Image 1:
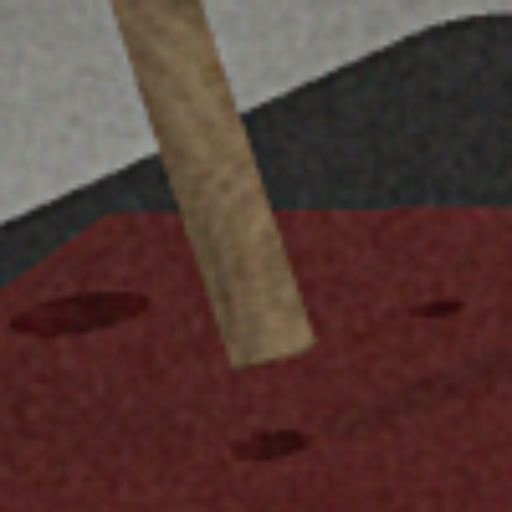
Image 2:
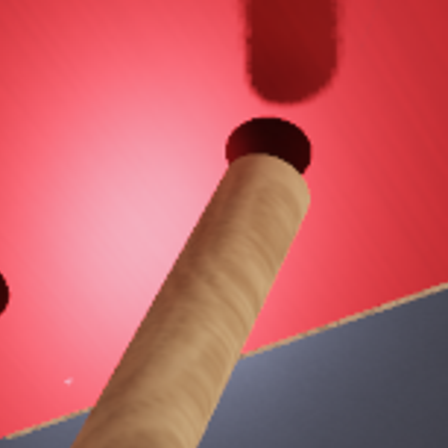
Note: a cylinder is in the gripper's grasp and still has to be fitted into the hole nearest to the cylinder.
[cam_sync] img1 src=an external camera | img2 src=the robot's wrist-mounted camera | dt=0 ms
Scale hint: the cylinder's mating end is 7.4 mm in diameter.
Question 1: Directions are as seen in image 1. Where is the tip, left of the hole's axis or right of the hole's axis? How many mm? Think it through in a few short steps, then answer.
Tip at (275, 359), hole at (270, 445)
Gap along the axis ≈ 7.6 mm
Pushed straight in, it lands at (290, 440)
Its miss has a component of 20.9 px right
Scale that way ≈ 11.61 px/mm
Offset = 20.9 / 11.61 = 1.8 mm
=> 1.8 mm right
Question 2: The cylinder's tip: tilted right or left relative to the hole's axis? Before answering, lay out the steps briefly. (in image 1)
Tip at (275, 359)
30 mm back along its center line: (165, 31)
If it were straight, that would be at (213, 31)
The difference has a component of 46.8 px left
At about 11.86 px/mm, that's 46.8 / 11.86 = 3.9 mm
Its back end leans asin(3.9 / 30) = 7° that way, so its tip points right
=> Right
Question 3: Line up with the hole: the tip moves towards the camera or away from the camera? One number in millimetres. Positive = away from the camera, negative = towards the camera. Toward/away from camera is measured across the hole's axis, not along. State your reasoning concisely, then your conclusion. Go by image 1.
Image 1: tip at (275, 359), hole at (270, 445)
Image 2: tip at (267, 187), hole at (268, 152)
Let g be the gap along the axis, d the offset away from image 1's camera, and s the offset to the right in image 1
s ≈ 1.8 mm
In image 1 it looks 7.4 mm out along the axis: 0.95 g + 0.31 d = 7.4
In image 2 it looks 0.3 mm across the axis (right is positive): -0.89 d + 0.46 s = 0.3
Solving: g = 7.6 mm, d = 0.6 mm
=> -0.6
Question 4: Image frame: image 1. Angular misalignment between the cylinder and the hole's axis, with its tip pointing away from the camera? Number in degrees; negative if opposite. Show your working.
If it were straight, the cylinder would be seen about 73° from end-on
It's seen about 84° from end-on
Its back end leans 84 - 73 = 11° away from the camera, so its tip points towards the camera
=> -11
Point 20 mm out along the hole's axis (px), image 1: (229, 230)
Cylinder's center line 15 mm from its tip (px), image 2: (207, 305)
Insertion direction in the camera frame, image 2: [0.20, -0.65, 0.74]
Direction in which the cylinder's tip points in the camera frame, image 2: [0.42, -0.62, 0.66]
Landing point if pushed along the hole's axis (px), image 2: (273, 135)
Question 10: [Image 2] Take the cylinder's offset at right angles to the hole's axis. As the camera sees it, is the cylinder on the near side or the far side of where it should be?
the near side
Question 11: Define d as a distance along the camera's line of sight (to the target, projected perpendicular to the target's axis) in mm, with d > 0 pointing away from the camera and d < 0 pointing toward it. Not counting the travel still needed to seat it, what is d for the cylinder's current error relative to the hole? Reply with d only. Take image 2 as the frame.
-1.9
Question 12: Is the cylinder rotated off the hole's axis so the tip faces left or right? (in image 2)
Right
